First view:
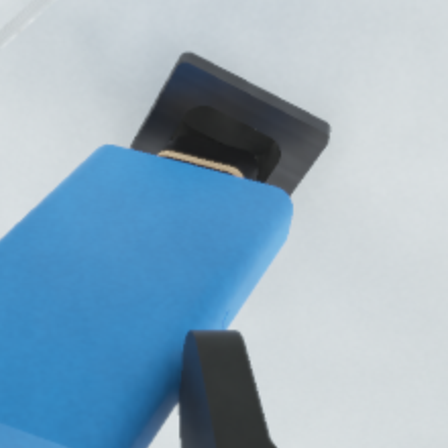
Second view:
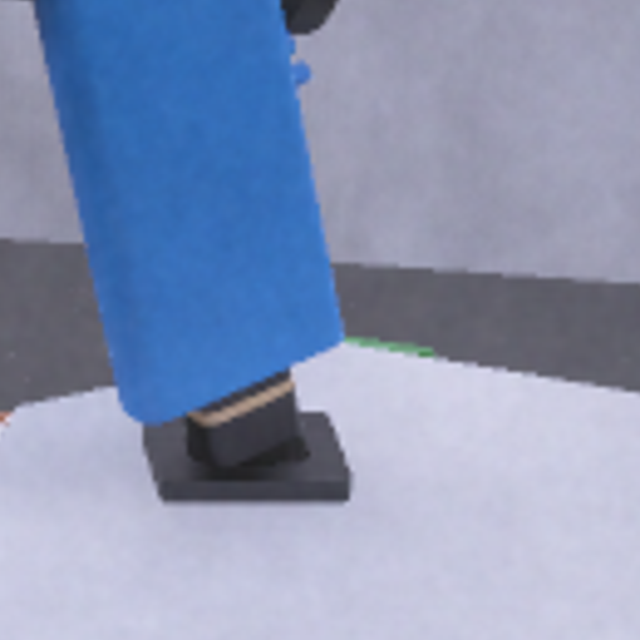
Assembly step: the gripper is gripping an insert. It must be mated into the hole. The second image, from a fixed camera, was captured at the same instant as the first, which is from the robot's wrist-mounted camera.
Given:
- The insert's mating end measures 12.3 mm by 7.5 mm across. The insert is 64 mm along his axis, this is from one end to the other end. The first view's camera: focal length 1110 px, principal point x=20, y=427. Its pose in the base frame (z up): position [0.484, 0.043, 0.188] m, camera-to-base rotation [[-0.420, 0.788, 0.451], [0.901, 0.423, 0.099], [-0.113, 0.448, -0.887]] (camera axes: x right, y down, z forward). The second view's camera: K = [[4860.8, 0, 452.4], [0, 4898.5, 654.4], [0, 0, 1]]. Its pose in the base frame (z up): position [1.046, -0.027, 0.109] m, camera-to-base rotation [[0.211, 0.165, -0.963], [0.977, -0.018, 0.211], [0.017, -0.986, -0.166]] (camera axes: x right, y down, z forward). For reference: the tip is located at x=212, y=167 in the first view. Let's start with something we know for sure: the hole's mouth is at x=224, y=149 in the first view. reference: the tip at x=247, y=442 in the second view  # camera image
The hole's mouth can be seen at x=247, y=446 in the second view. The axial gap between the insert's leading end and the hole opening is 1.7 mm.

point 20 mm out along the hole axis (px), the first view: x=203, y=238
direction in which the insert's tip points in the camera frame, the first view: [0.46, -0.56, 0.69]
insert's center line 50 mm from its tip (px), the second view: x=164, y=34
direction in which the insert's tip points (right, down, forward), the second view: [0.16, 0.84, 0.52]
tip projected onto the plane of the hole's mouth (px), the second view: x=246, y=455
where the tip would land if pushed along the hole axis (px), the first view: x=214, y=161
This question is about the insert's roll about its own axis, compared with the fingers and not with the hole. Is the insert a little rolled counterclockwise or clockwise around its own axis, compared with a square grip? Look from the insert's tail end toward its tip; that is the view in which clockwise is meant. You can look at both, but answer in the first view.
clockwise
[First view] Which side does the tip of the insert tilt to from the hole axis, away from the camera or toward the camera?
away
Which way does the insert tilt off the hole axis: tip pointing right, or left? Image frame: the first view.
right
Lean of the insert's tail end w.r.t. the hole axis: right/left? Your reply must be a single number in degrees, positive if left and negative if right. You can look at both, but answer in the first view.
+13
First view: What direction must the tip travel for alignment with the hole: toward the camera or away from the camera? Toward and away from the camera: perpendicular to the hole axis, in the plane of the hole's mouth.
toward
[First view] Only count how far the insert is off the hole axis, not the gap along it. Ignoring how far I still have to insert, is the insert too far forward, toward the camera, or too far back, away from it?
It's too far back.
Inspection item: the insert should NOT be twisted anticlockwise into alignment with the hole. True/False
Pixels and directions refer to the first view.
True
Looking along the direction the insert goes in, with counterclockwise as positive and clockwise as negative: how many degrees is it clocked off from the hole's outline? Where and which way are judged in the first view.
22°
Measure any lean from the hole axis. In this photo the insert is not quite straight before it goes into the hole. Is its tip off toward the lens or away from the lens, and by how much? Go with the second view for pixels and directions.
Away from the lens, 2°
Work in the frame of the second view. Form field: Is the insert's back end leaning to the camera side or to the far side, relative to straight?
The back end leans 2° to the camera side.
